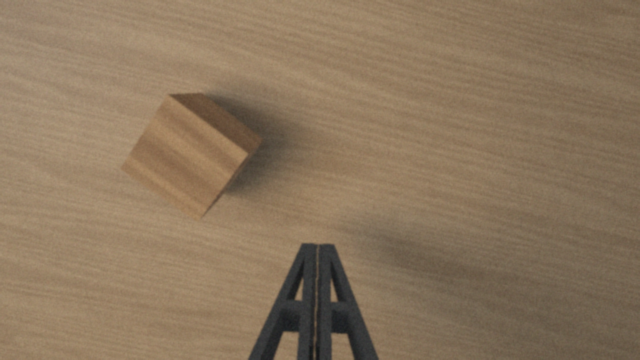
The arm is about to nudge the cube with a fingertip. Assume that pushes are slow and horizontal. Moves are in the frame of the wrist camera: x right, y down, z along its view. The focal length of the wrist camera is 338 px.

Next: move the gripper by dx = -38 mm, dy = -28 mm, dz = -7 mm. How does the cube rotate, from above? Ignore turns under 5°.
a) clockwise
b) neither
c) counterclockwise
b
